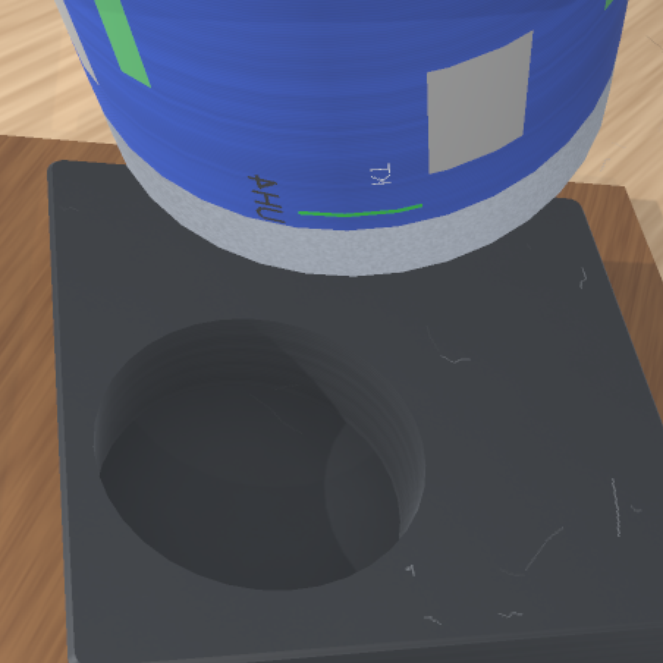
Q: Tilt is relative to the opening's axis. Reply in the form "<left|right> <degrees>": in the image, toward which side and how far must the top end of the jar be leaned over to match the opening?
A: right 14
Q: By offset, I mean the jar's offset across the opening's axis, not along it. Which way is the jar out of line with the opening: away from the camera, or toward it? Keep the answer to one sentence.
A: It is out of line toward the camera.
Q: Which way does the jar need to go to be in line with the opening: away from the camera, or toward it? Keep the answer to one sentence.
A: It needs to go away from the camera.
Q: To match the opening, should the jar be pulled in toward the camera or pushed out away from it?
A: Pushed out
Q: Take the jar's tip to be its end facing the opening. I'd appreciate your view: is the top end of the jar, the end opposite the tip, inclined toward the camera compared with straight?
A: Yes
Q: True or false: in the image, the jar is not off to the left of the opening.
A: True
